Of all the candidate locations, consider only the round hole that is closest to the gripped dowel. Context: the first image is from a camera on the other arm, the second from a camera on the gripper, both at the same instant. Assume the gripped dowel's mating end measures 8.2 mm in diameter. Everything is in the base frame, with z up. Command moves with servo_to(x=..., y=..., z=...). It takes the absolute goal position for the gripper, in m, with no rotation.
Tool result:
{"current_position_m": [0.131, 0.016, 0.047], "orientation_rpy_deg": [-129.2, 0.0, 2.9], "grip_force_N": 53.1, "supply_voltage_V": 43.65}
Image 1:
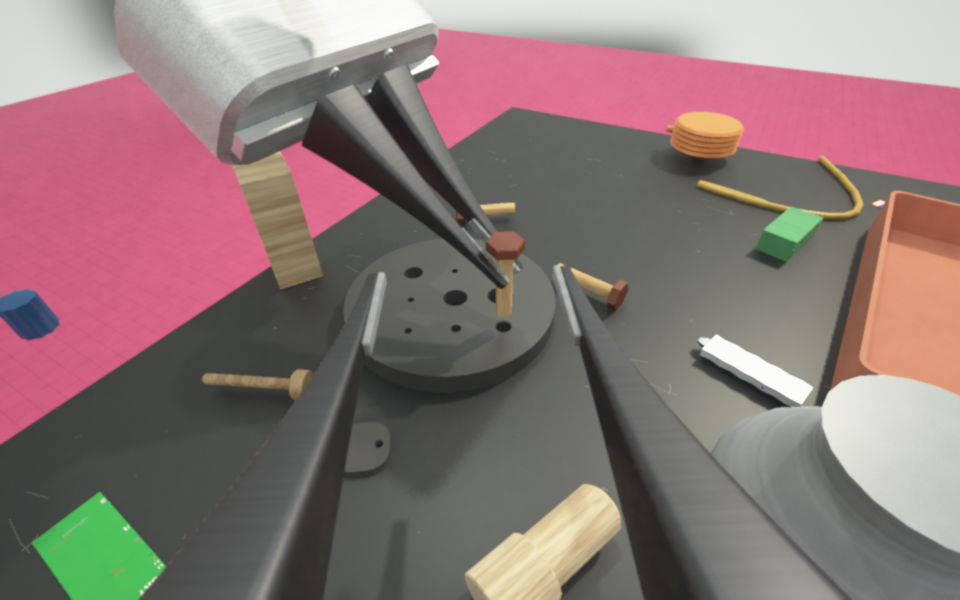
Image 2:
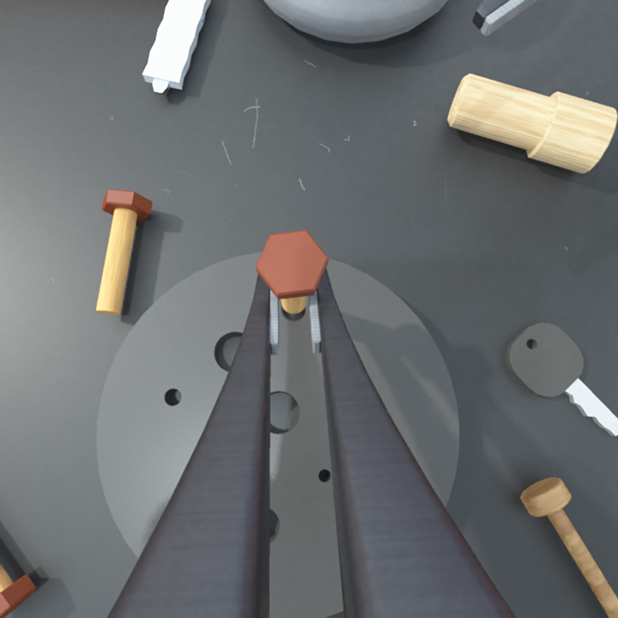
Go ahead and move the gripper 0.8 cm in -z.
servo_to(x=0.131, y=0.016, z=0.039)
